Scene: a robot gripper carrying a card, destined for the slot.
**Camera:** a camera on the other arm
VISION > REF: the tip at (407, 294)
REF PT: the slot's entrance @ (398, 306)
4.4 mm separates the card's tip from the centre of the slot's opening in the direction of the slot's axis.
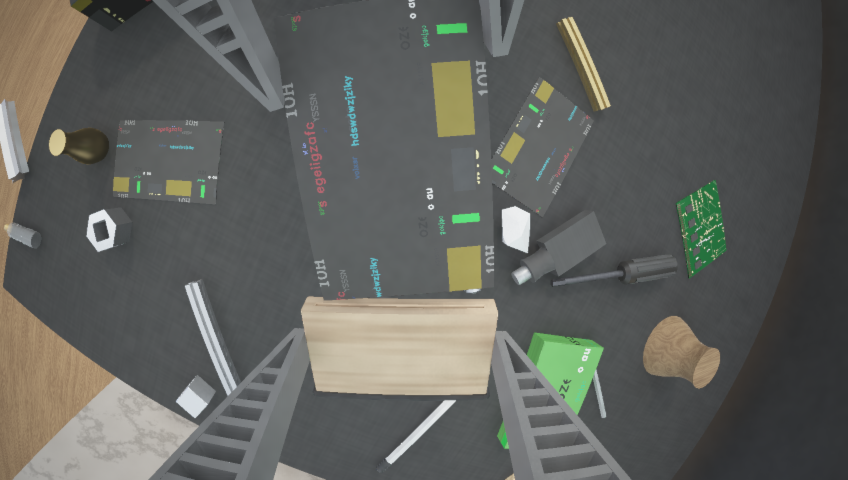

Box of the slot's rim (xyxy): [318, 303, 480, 307]
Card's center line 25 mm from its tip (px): (398, 219)
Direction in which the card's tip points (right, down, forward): [0.09, 0.91, 0.40]
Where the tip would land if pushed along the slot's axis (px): (407, 306)
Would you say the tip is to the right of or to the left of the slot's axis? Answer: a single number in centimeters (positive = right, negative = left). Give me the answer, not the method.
+0.3
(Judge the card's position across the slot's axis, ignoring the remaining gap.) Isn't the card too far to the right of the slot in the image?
Yes
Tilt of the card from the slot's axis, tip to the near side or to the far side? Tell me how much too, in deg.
0°
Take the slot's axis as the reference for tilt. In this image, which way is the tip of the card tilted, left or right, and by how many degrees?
Right, 6 degrees
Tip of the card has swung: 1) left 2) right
2
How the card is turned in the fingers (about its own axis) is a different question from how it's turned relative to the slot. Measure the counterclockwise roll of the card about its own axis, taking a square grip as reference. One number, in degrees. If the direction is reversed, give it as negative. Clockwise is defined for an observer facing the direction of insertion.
-1
